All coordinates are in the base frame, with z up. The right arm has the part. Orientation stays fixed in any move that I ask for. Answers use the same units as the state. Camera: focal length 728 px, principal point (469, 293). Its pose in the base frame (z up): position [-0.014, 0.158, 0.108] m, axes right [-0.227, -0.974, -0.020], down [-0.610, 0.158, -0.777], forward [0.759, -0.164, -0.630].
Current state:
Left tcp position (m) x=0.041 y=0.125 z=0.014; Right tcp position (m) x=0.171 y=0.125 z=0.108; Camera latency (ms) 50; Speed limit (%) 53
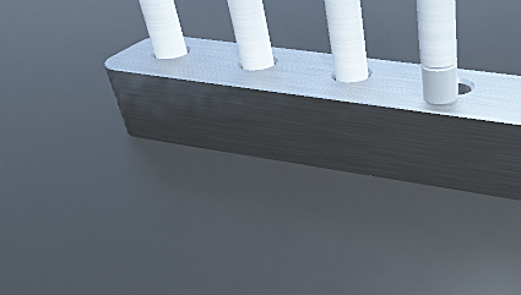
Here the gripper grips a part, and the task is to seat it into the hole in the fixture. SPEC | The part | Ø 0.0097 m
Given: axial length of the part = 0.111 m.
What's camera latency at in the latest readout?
50 ms
